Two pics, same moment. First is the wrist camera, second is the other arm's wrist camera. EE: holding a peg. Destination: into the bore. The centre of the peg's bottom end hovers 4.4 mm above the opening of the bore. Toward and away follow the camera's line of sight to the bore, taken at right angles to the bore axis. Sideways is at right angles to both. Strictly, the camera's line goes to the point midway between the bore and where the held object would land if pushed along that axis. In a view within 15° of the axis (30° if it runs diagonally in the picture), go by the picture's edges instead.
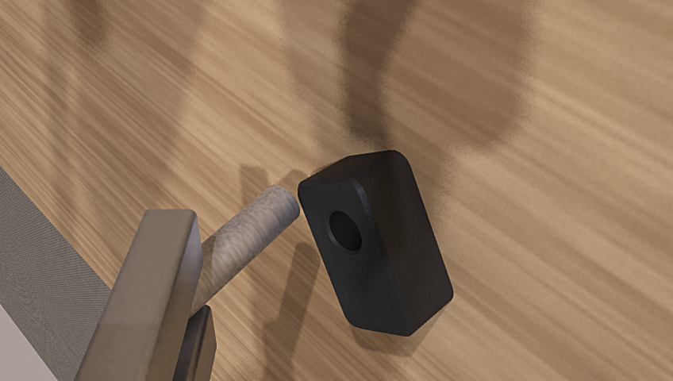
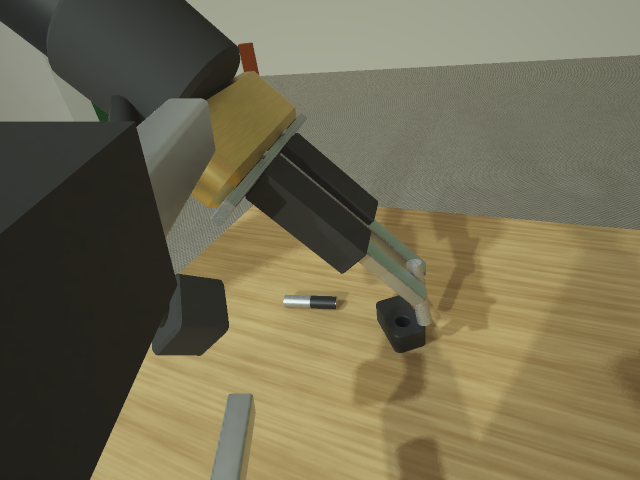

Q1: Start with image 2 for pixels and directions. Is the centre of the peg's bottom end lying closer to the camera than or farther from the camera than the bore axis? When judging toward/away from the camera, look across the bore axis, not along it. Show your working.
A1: Image 2: tip at [424, 321], bore at [402, 321]
Image 1: tip at [283, 202], bore at [343, 232]
Let g be the gap along the axis, d the offset away from image 2's camera, and s the offset to the right in image 2
s ≈ 14.9 mm
In image 2 it looks 0.0 mm out along the axis: 0.71 g + 0.71 d - 0.03 s = 0.0
In image 1 it looks -13.4 mm across the axis (down is positive): 0.7 d - 0.72 s = -13.4
Solving: g = 4.4 mm, d = -3.8 mm
Final answer: Closer
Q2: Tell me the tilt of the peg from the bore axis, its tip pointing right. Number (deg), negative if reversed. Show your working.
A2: Tip at [424, 321]
30 mm back along its center line: [417, 285]
If it were straight, that would be at [424, 287]
The difference has a component of 7.0 px left
At about 1.59 px/mm, that's 7.0 / 1.59 = 4.4 mm
Its tail end leans asin(4.4 / 30) = 8° that way, so its tip points right
Final answer: 8
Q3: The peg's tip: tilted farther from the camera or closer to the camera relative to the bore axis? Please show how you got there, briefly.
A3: If it were straight, the peg would be seen about 45° from end-on
It's seen about 51° from end-on
Its tail end leans 51 - 45 = 6° farther from the camera, so its tip points closer to the camera
Final answer: Closer
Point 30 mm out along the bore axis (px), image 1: [238, 300]
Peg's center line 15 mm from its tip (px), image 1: [240, 240]
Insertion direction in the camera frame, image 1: [0.69, -0.41, 0.60]
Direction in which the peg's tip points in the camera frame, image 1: [0.57, -0.54, 0.62]
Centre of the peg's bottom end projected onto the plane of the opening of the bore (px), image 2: [424, 326]
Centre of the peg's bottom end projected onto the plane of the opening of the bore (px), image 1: [296, 194]
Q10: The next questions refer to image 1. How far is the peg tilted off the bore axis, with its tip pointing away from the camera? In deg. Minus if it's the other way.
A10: 2
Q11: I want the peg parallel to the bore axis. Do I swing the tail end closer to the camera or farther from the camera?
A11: Farther
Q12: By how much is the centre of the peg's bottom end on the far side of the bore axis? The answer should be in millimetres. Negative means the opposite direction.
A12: 8.3
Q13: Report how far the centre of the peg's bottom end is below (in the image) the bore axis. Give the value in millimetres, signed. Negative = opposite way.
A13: -13.0
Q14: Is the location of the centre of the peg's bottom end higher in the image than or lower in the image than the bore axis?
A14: Higher
